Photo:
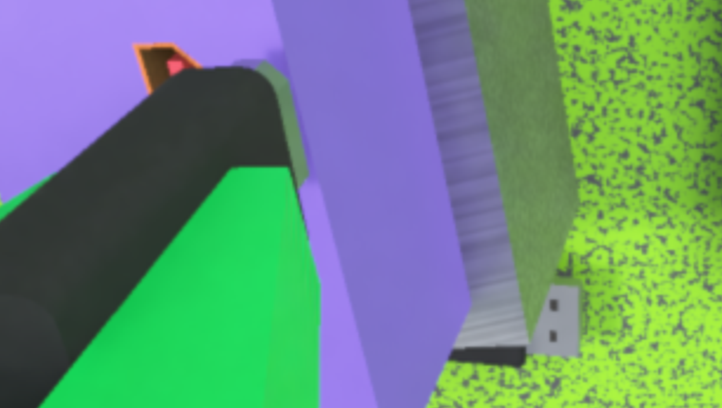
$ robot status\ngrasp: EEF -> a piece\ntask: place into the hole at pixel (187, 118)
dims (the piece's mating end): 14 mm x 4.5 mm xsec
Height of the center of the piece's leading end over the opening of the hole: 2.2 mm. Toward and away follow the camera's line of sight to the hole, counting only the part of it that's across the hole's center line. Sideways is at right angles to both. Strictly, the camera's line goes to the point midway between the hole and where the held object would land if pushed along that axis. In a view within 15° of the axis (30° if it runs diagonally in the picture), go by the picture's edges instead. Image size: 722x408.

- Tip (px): (276, 127)
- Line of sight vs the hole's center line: 34°
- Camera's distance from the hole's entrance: 15.2 cm
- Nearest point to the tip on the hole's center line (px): (178, 127)
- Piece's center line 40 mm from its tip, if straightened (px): (81, 359)
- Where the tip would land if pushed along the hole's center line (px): (284, 118)
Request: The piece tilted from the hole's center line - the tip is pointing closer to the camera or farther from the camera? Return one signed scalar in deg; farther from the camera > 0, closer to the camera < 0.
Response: 2
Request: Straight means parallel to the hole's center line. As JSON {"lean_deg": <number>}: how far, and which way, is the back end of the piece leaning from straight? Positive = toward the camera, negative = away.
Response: {"lean_deg": 2}
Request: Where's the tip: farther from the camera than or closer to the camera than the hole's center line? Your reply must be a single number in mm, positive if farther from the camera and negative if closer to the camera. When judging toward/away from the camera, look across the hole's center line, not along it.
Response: -6.9
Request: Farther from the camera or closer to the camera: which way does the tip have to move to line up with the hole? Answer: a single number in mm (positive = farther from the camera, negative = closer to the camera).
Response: 6.9
